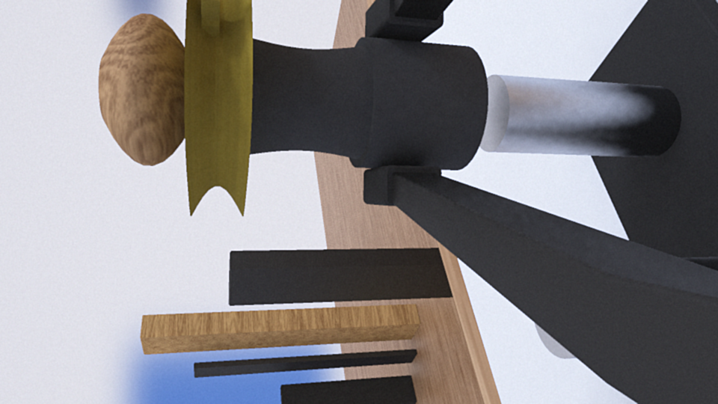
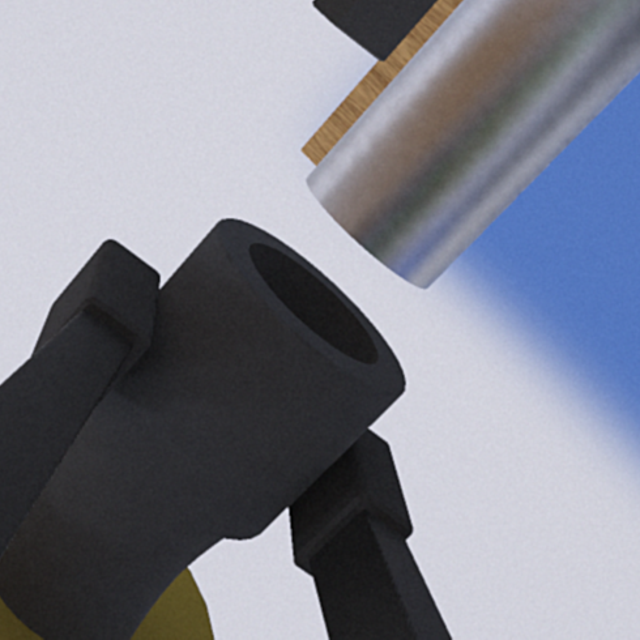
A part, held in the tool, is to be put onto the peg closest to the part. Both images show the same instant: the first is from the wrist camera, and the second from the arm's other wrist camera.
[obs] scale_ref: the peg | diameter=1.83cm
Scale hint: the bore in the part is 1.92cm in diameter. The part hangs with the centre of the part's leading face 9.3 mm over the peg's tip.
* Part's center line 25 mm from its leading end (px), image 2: x=175, y=450
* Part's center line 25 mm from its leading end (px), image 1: x=353, y=103
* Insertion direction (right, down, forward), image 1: [0.97, 0.01, 0.25]
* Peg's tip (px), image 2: x=367, y=231
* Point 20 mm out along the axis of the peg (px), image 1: x=410, y=109
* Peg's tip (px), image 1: x=490, y=113
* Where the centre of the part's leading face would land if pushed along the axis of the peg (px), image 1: x=496, y=111

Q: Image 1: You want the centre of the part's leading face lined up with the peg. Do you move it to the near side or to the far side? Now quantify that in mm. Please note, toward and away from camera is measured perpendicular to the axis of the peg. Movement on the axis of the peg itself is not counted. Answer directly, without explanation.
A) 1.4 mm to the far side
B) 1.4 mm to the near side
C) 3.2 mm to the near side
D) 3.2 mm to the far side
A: D

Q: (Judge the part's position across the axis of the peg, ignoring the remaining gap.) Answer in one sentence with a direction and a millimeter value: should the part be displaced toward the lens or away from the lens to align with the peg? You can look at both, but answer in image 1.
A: It should be displaced 3.2 mm away from the lens.
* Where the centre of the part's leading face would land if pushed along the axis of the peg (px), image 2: x=370, y=241
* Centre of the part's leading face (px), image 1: x=459, y=109
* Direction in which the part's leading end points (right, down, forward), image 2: [0.64, -0.71, -0.29]
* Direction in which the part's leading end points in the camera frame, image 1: [0.97, 0.01, 0.25]
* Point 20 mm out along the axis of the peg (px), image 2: x=252, y=355

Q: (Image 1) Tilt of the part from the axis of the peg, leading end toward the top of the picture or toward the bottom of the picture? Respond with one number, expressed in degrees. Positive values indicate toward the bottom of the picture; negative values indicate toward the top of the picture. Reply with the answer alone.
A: 0
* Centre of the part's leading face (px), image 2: x=314, y=301

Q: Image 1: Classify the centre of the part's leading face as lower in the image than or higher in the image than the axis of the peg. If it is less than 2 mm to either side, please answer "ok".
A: ok

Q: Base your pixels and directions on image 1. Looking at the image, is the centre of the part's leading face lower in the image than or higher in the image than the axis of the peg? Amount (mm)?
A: 0.6 mm higher

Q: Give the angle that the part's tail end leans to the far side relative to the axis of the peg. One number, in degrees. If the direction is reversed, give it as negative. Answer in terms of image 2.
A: 0
